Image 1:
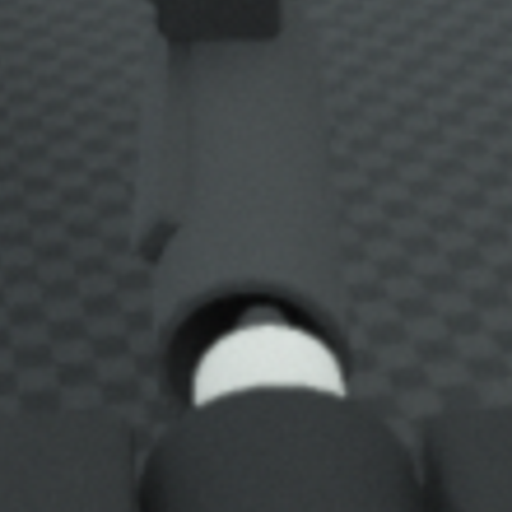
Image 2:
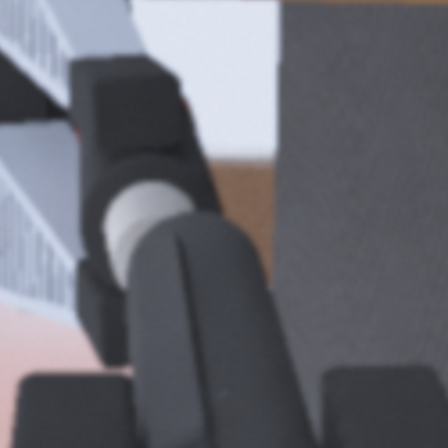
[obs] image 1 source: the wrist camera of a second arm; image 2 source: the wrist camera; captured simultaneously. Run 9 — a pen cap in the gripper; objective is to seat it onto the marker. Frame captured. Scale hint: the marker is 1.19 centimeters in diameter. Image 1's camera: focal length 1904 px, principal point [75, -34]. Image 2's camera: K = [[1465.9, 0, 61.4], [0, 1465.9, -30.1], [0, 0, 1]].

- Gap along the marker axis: 0.4 mm
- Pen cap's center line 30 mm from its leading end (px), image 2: [215, 395]
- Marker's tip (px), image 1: [262, 326]
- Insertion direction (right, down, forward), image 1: [-0.04, 0.38, -0.92]
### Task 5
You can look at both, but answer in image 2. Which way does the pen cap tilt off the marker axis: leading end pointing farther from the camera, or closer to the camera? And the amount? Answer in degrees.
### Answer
Closer, 2 degrees
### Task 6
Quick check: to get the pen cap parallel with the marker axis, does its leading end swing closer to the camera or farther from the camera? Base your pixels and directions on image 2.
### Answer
Farther
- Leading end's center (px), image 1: [250, 365]
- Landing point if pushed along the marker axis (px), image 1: [251, 368]
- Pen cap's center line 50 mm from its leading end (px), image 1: [245, 79]
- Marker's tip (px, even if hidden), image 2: [161, 282]
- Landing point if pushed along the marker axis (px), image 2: [194, 275]
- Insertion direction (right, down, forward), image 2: [0.01, -0.14, 0.99]
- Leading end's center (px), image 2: [194, 276]
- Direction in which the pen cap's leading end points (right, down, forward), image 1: [-0.07, 0.39, -0.92]
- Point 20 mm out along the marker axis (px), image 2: [171, 351]
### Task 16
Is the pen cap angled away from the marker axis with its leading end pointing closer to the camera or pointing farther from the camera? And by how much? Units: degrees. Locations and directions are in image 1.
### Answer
Farther, 1 degree
